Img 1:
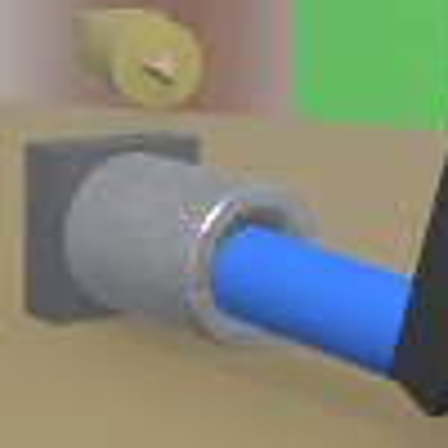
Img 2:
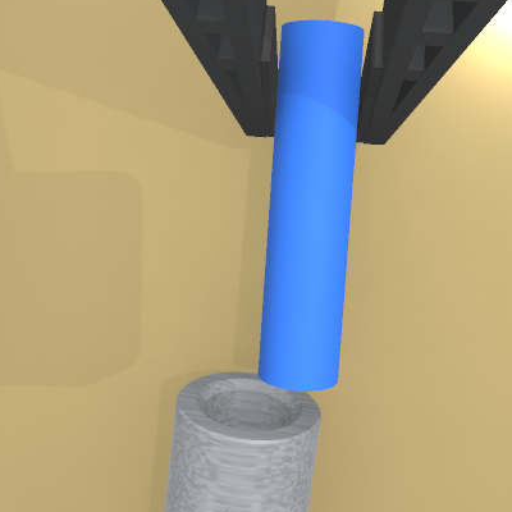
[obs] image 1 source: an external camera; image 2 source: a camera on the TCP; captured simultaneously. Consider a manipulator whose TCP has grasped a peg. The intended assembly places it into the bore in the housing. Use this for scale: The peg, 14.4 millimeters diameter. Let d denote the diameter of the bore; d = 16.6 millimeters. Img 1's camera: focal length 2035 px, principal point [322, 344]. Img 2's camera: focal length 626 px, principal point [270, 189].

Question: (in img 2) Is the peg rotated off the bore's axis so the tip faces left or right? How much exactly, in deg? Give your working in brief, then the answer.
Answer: Tip at [297, 376]
50 mm back along its center line: [318, 95]
If it were straight, that would be at [334, 95]
The difference has a component of 15.5 px left
At about 5.84 px/mm, that's 15.5 / 5.84 = 2.7 mm
Its rear end leans asin(2.7 / 50) = 3° that way, so its tip points right
Final answer: 3° right

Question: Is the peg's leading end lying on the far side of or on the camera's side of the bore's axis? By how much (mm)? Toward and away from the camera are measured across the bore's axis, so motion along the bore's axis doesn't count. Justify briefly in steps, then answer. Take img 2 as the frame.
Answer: Img 2: tip at [297, 376], bore at [249, 402]
Img 1: tip at [246, 272], bore at [258, 267]
Let g be the gap along the axis, d the offset away from img 2's camera, and s the offset to the right in img 2
s ≈ 8.1 mm
In img 2 it looks 5.4 mm out along the axis: 0.9 g + 0.44 d - 0.02 s = 5.4
In img 1 it looks 1.2 mm across the axis (down is positive): 0.94 d + 0.33 s = 1.2
Solving: g = 6.9 mm, d = -1.6 mm
Final answer: 1.6 mm to the camera's side

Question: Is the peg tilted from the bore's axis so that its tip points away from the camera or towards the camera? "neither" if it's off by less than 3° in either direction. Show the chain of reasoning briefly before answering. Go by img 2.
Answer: If it were straight, the peg would be seen about 66° from end-on
It's seen about 70° from end-on
Its rear end leans 70 - 66 = 4° away from the camera, so its tip points towards the camera
Final answer: Towards

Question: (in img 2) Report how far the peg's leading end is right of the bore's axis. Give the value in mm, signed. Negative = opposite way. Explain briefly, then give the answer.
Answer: Tip at [297, 376], bore at [249, 402]
Gap along the axis ≈ 7.0 mm
Pushed straight in, it lands at [293, 412]
Its miss has a component of 44.7 px right
Scale that way ≈ 5.5 px/mm
Offset = 44.7 / 5.5 = 8.1 mm
Final answer: 8.1
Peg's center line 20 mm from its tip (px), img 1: [338, 306]
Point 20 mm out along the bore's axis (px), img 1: [342, 291]
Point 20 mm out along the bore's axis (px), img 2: [261, 297]
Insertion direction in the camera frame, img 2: [-0.12, 0.98, 0.13]
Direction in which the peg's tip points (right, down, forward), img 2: [-0.07, 1.00, 0.06]
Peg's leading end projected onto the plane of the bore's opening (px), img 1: [217, 264]
